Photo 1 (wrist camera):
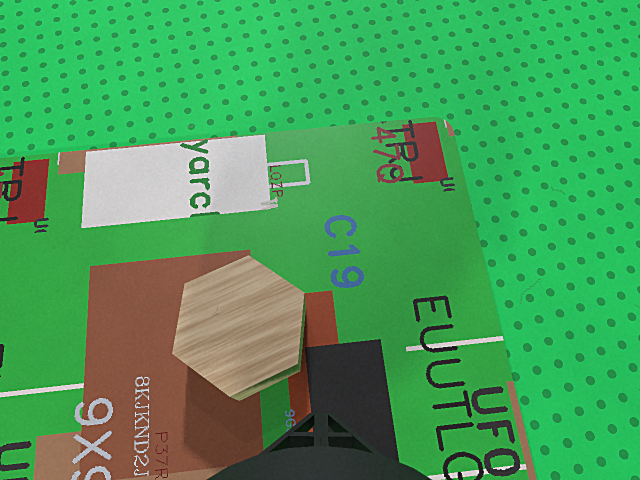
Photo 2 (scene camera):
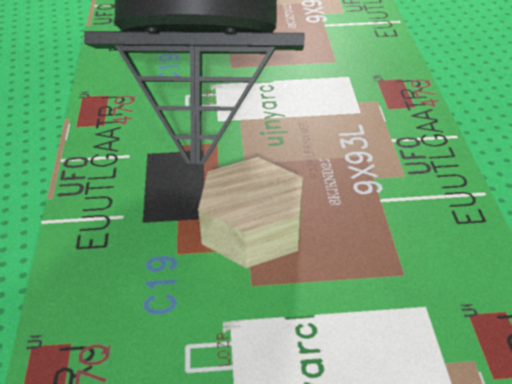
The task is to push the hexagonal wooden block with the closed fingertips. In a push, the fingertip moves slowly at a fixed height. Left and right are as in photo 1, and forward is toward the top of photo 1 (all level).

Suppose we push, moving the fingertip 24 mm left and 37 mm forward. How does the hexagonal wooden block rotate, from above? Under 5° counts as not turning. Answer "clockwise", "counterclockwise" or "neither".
counterclockwise

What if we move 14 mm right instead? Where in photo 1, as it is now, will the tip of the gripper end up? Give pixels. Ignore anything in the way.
[362, 418]

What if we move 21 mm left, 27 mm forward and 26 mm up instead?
[253, 319]
